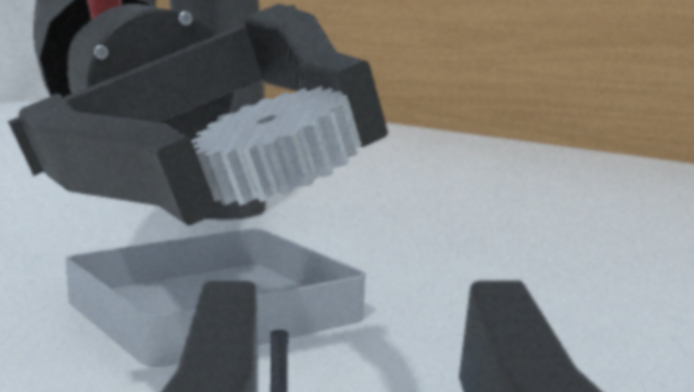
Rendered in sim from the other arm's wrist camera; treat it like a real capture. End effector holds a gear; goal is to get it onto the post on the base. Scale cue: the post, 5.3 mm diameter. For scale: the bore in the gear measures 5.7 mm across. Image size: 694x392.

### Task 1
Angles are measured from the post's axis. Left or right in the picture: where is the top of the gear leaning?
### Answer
Left

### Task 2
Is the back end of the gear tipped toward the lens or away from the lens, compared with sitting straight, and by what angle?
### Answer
Toward the lens, 8.3°

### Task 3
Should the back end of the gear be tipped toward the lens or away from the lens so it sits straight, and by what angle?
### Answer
Away from the lens, 8.3°
